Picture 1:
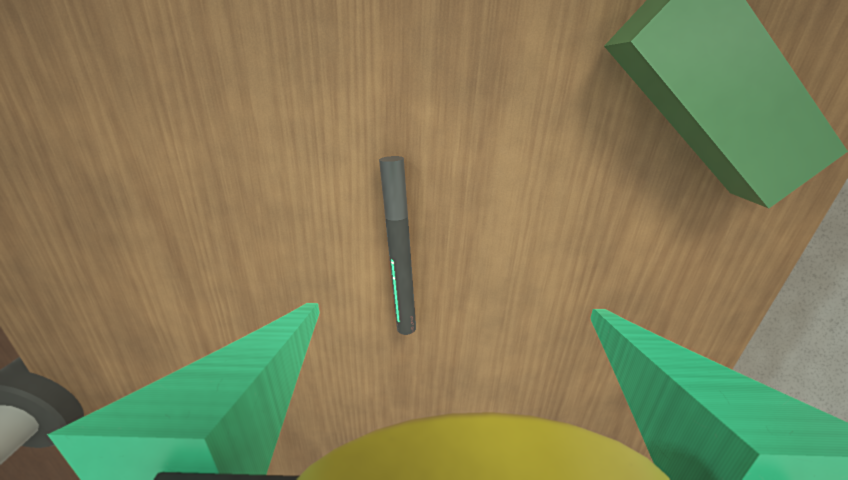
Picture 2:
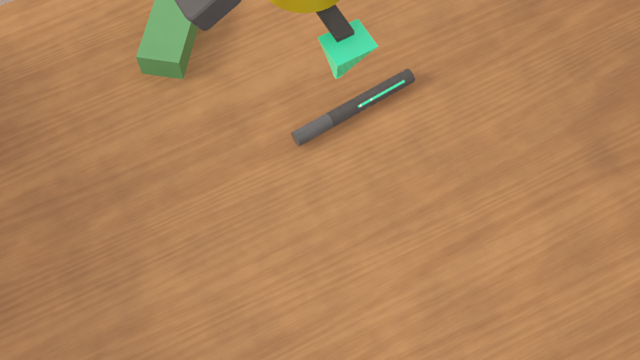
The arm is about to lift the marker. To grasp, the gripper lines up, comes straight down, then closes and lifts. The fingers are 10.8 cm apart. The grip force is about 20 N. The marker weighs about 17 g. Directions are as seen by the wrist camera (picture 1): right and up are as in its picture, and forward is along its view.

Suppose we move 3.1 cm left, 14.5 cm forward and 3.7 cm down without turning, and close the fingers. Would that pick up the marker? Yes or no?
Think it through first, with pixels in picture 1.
Open fingertips: (335, 317) and (466, 320)
Their height above the table: 0.6 cm
Way in: clear.
The fingers overlap it by 1.0 cm from their tips.
Width at the pads: 1.5 cm
Once gripped, the pads press on it head-on.
Weight: about 17 g
Center of mass: (399, 253), 6.3 cm horizontally from the middle of where it's gripped
The pads can hold that.
Answer: Yes
